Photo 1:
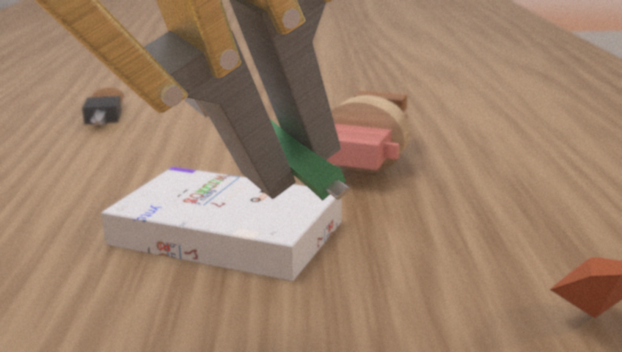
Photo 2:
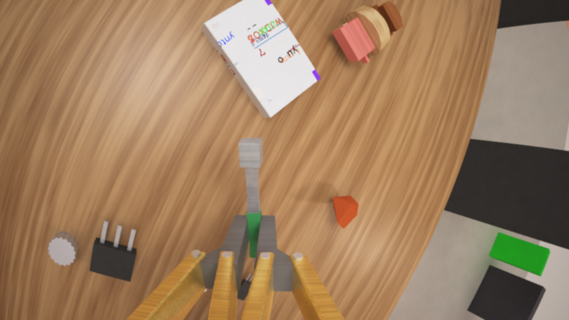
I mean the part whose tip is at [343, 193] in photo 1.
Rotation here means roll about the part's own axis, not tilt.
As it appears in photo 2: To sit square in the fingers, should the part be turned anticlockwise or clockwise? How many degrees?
Anticlockwise, 5 deg
